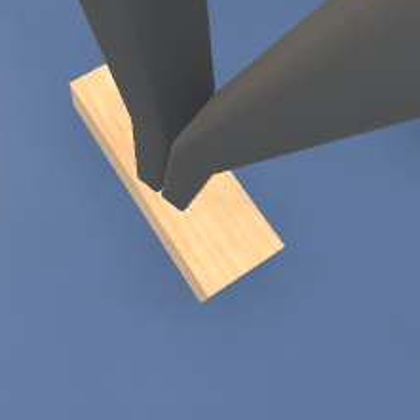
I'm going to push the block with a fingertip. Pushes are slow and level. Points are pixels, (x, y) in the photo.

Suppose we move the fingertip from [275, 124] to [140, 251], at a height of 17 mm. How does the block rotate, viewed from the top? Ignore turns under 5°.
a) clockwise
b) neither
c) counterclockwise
a
